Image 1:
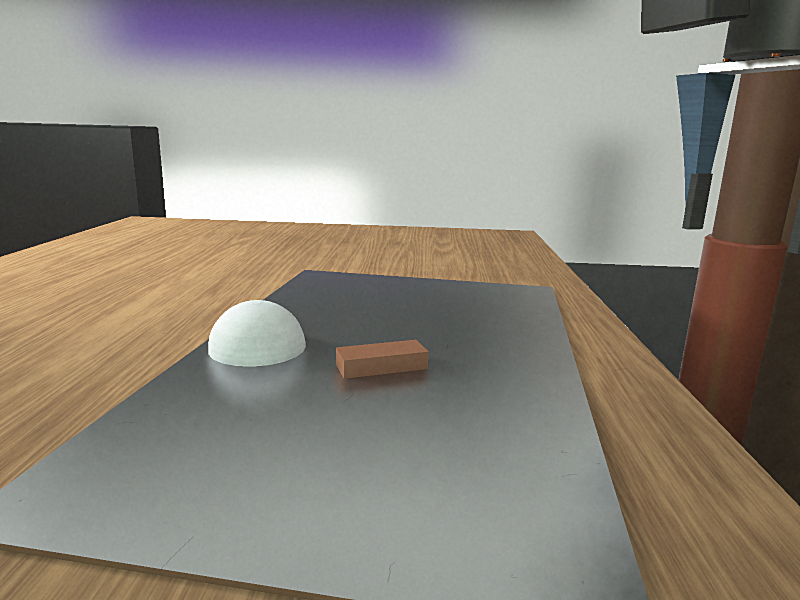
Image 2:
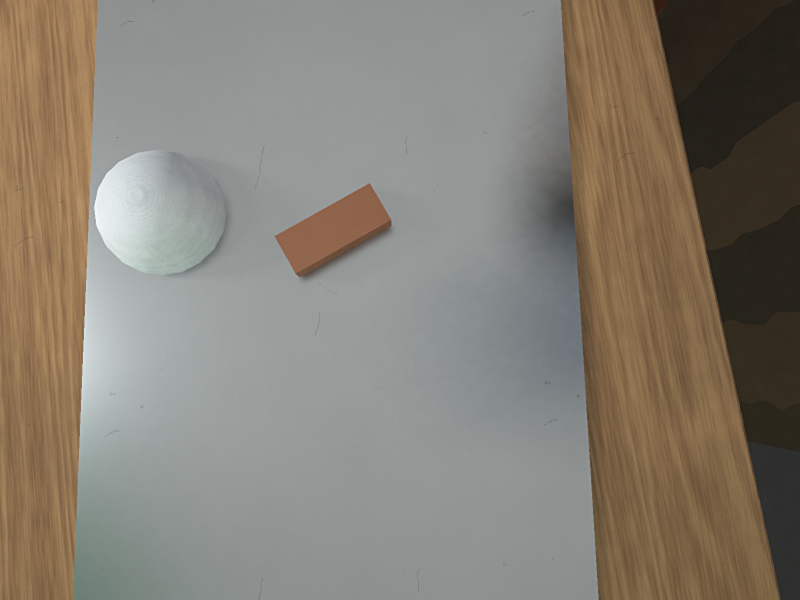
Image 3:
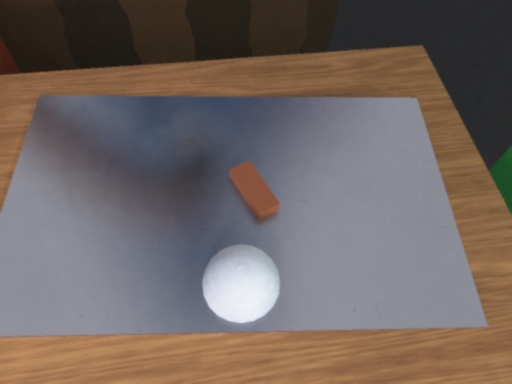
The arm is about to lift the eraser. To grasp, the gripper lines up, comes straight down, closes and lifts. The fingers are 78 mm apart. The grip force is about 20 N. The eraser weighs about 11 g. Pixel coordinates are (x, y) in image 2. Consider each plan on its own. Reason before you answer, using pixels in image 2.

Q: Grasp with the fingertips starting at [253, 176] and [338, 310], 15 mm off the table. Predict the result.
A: Way in: clear.
Between the pads: nothing. They close 4 mm short of it.
Answer: The fingers miss it, and close on air.

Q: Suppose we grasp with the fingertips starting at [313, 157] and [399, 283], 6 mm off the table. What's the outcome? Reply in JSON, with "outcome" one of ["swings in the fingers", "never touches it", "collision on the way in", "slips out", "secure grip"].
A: Way in: clear.
The fingers overlap it by 6 mm from their tips.
Width at the pads: 21 mm
Once gripped, the pads press on it head-on.
Weight: about 11 g
Center of mass: [334, 230], 12 mm horizontally from the middle of where it's gripped
The pads can hold that.
Answer: {"outcome": "secure grip"}

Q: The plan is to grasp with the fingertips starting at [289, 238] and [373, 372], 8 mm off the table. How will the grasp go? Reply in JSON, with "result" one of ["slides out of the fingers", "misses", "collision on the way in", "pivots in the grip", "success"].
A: Way in: a finger hits the eraser at [298, 229].
Answer: {"result": "collision on the way in"}

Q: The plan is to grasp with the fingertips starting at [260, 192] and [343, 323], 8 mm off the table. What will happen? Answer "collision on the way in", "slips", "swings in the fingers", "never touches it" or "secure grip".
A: Way in: clear.
The fingers overlap it by 4 mm from their tips.
Width at the pads: 21 mm
Once gripped, the pads press on it head-on.
Weight: about 11 g
Center of mass: [334, 230], 21 mm horizontally from the middle of where it's gripped
The pads can hold that.
Answer: secure grip

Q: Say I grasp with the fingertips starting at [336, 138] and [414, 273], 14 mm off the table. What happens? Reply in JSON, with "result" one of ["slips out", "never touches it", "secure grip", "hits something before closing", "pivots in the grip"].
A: Way in: clear.
Between the pads: nothing. They close 3 mm short of it.
Answer: {"result": "never touches it"}
